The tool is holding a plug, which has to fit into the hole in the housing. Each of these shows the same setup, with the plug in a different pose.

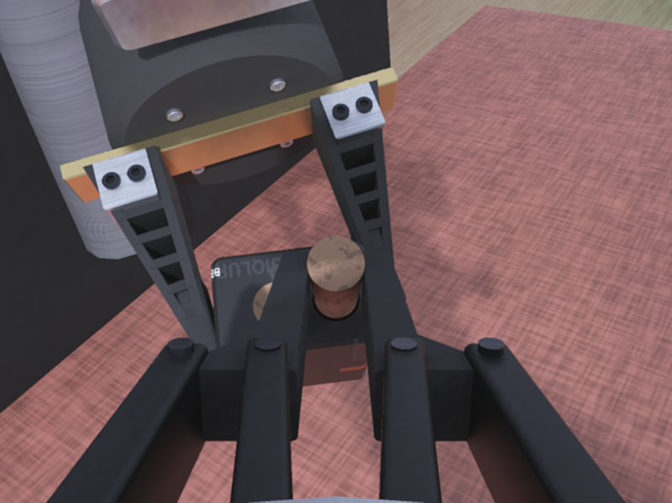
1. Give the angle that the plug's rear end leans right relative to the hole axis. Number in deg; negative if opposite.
0

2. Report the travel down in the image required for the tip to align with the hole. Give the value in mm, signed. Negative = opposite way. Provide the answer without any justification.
-0.1

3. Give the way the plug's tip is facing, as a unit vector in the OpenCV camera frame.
[0.00, 0.30, 0.95]

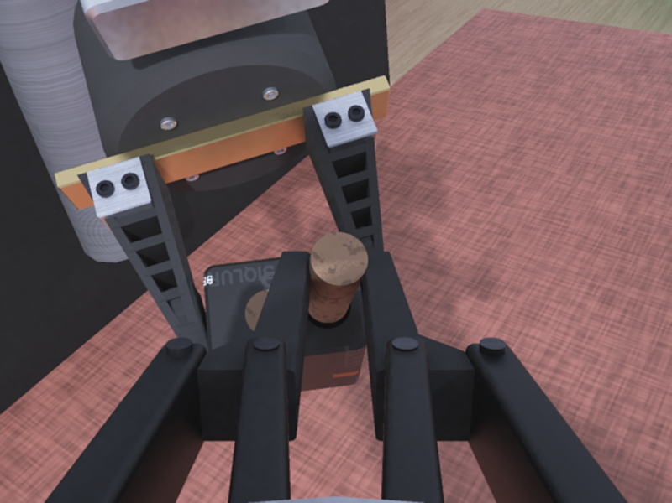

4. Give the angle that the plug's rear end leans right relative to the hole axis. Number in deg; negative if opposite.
6

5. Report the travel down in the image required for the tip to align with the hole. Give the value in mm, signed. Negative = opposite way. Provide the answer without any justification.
0.0

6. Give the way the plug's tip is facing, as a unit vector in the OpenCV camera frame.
[-0.10, 0.38, 0.92]

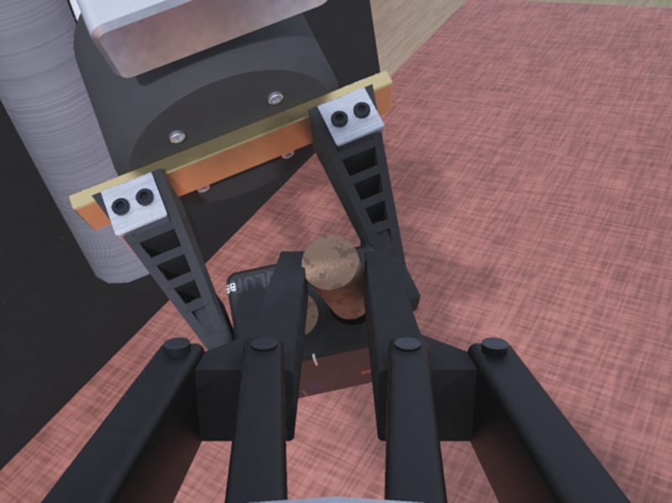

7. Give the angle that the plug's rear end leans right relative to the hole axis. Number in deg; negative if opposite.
-7

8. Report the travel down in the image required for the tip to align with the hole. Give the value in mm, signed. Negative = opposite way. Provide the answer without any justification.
0.0

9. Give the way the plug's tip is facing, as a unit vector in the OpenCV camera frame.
[0.16, 0.32, 0.93]

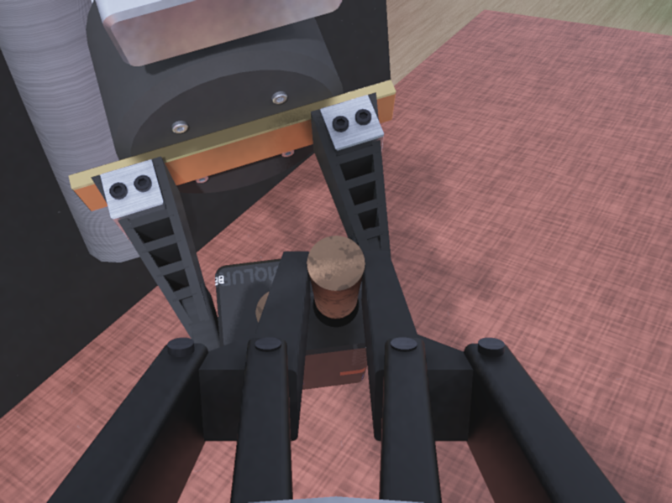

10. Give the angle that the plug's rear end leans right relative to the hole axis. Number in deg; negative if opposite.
0

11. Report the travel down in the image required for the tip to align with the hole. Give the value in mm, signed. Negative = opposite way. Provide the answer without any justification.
0.0

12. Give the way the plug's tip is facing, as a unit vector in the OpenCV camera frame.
[0.00, 0.31, 0.95]
